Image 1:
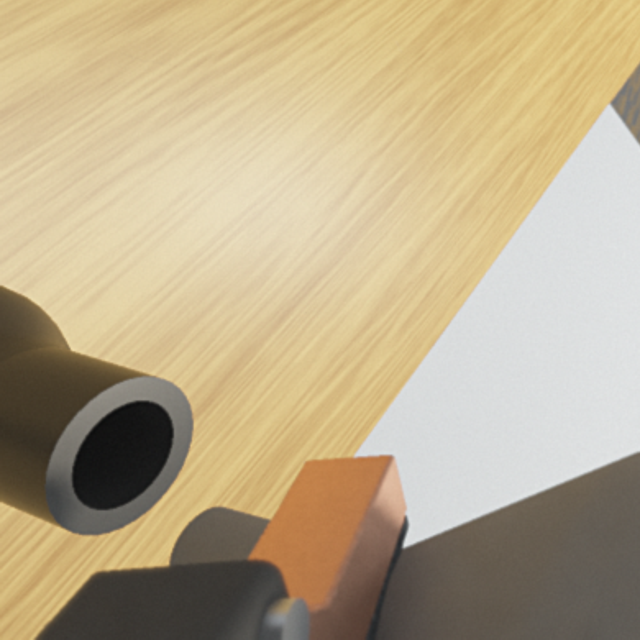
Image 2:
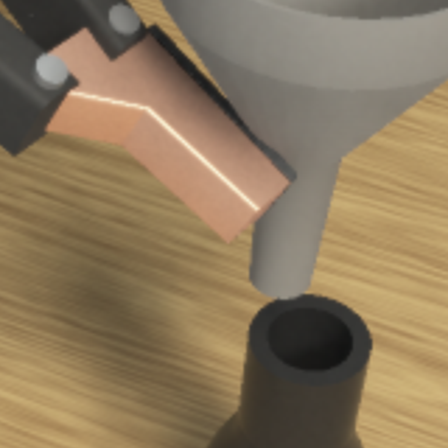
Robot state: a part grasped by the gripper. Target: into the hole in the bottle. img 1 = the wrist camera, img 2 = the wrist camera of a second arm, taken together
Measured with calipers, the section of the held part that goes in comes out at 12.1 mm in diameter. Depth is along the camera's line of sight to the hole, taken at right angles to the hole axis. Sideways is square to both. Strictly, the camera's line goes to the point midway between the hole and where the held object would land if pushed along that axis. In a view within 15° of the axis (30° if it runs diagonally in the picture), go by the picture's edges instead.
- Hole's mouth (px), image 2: [310, 339]
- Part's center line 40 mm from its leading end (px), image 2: [314, 70]
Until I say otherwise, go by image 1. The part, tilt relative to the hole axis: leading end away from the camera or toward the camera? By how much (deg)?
Away, 1°
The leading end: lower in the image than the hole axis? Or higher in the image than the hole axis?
Lower
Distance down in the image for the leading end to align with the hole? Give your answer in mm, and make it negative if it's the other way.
-6
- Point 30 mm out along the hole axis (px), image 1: [297, 516]
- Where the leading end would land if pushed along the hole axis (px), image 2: [269, 349]
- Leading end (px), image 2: [280, 276]
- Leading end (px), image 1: [204, 547]
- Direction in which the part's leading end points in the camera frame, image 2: [-0.07, 0.65, 0.75]
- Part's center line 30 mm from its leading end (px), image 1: [397, 619]
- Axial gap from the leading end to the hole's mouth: 17 mm
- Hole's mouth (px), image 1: [125, 454]
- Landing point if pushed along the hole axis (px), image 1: [112, 510]
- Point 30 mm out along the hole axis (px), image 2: [333, 205]
